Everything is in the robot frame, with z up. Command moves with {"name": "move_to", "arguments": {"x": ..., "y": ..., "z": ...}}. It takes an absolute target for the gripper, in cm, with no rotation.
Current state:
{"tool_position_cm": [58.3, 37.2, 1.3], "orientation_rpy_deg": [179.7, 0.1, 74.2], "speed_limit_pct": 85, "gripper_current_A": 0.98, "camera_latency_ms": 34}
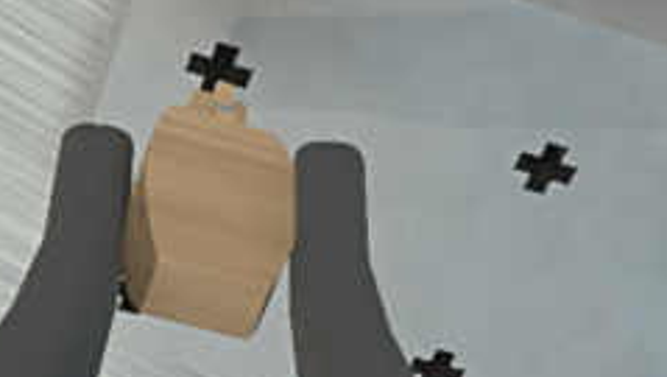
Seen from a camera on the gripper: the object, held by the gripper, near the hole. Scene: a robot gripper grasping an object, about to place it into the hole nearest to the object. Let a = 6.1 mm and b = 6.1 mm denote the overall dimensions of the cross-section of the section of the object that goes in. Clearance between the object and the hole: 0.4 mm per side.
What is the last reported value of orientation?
[179.7, 0.1, 74.2]

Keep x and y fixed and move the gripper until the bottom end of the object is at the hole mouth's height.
{"name": "move_to", "arguments": {"x": 58.3, "y": 37.2, "z": 0.7}}
